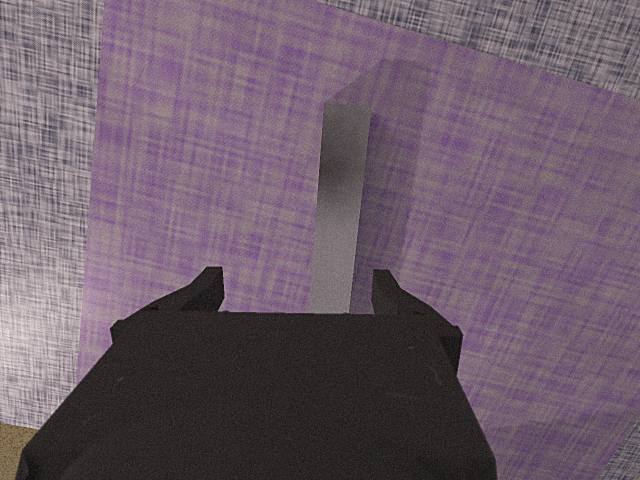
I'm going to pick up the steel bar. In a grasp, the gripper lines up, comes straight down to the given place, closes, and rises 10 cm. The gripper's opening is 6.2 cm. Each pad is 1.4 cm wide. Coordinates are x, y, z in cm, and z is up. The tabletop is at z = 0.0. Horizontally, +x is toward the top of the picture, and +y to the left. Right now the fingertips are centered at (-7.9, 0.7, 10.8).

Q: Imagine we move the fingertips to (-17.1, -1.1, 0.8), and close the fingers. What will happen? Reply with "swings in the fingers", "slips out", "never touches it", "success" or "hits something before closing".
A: swings in the fingers

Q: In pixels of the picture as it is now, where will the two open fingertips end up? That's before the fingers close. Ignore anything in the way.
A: (291, 337) and (376, 338)

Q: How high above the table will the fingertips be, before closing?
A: 0.8 cm

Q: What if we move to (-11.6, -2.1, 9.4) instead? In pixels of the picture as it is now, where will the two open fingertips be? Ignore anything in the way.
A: (295, 340) and (424, 342)

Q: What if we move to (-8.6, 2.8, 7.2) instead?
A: (200, 265) and (322, 267)
